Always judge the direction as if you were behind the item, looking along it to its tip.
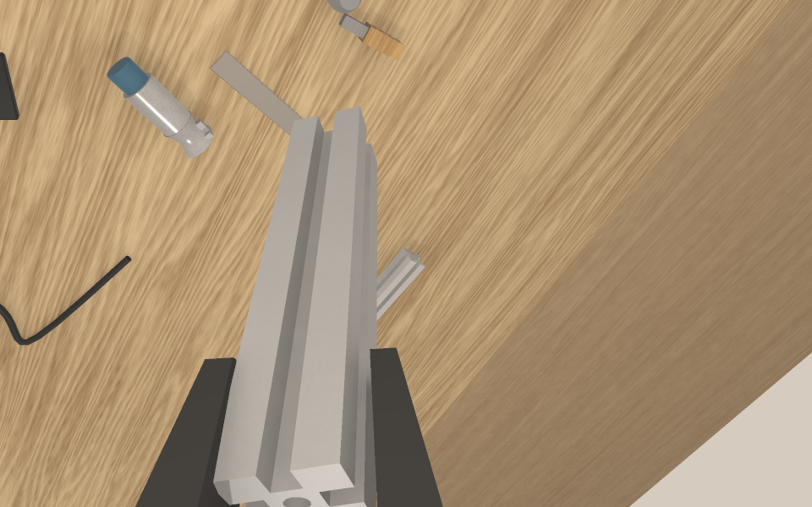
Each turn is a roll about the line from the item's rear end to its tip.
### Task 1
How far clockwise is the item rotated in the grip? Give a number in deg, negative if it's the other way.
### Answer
-13
